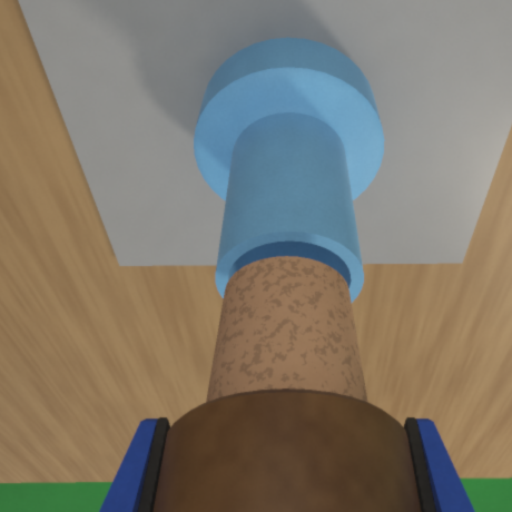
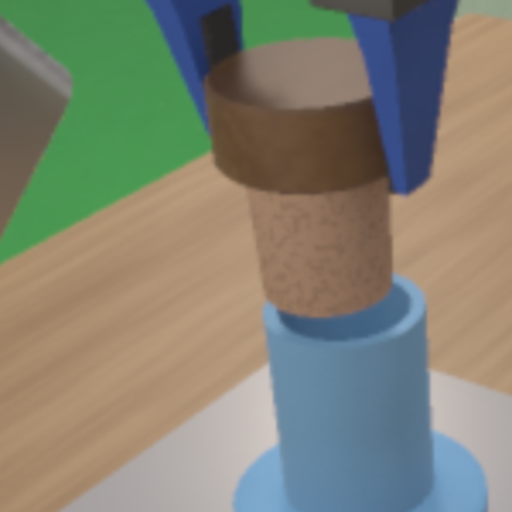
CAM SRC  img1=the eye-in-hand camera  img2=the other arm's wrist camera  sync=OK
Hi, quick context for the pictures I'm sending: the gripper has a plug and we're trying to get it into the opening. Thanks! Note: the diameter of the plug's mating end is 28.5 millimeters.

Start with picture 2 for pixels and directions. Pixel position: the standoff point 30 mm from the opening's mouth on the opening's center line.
[333, 176]

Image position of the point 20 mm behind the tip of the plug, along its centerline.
[320, 196]

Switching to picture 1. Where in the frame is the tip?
[287, 296]

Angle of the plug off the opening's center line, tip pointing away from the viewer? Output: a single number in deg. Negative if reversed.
0

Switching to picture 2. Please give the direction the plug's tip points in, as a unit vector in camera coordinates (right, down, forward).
[0.04, 0.84, 0.54]

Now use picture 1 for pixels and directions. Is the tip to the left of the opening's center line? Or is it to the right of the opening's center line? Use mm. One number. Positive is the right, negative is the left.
-0.6

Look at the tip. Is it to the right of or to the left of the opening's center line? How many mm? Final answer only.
Left, 0.6 mm

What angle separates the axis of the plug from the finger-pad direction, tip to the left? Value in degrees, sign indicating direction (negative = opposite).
0

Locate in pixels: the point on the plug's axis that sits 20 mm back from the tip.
[287, 387]

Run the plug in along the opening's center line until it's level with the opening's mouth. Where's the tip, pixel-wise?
[287, 268]

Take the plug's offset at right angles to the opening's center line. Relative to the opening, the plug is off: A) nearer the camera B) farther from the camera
A

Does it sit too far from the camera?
No.

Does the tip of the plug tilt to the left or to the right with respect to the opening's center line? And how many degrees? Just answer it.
0°

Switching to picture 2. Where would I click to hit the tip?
[328, 284]

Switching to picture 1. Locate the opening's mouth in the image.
[289, 282]

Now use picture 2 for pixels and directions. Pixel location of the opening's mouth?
[344, 306]

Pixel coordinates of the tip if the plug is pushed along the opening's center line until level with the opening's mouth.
[331, 317]

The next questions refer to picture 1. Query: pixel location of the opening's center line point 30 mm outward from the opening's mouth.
[290, 412]
